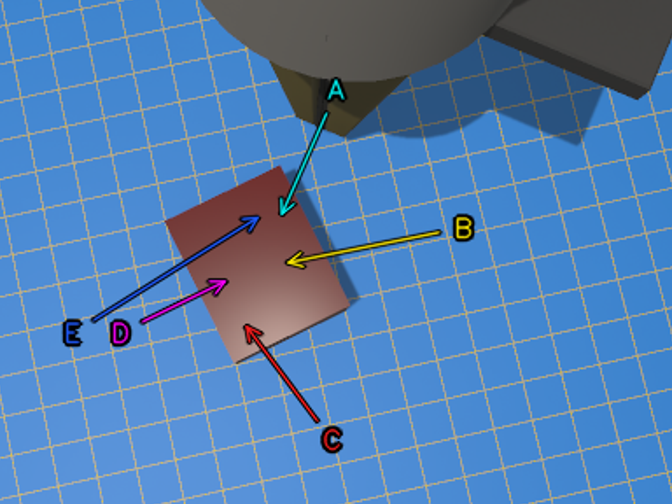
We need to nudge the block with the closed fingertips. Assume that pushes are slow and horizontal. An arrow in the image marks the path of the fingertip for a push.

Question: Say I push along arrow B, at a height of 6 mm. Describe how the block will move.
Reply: It slides along with almost no turn.
